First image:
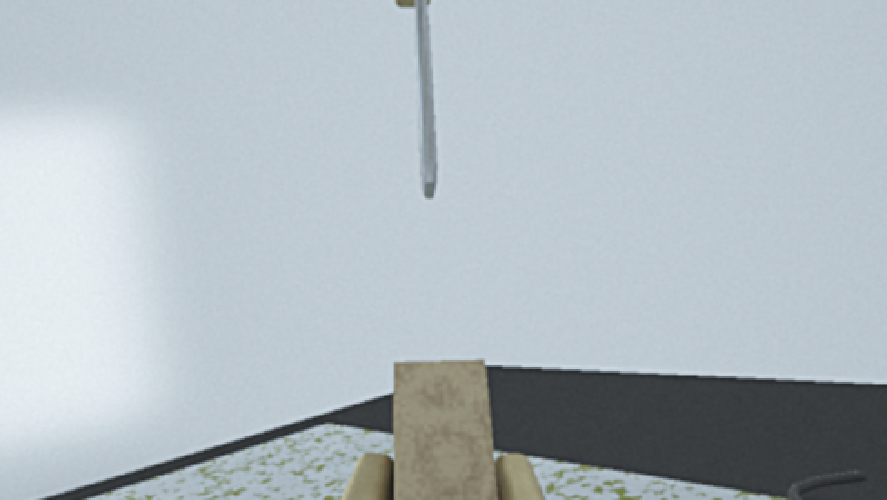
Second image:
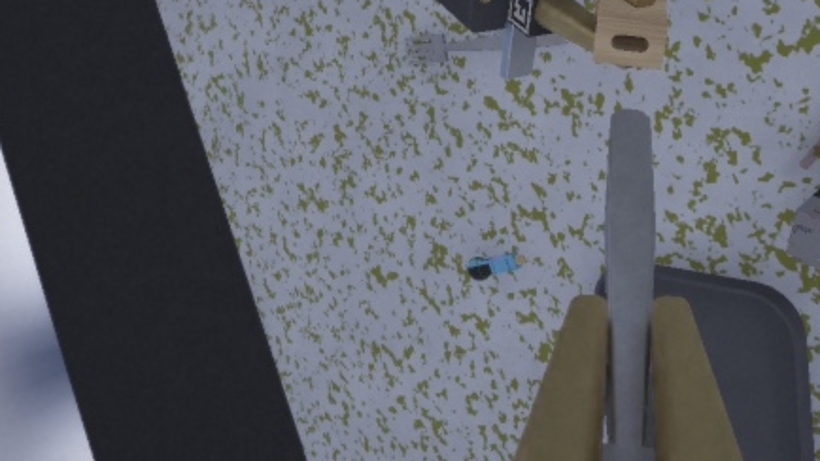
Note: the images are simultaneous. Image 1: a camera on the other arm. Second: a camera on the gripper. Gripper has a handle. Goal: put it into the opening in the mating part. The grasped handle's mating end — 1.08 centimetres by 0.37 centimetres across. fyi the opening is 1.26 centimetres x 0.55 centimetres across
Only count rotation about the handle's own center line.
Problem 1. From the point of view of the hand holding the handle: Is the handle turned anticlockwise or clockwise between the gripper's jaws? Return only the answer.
clockwise
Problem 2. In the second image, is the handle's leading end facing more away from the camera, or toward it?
away
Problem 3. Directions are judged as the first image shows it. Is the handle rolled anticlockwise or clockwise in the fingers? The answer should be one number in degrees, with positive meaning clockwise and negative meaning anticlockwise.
-7
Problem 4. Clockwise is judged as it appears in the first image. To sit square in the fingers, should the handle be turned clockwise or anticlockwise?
clockwise
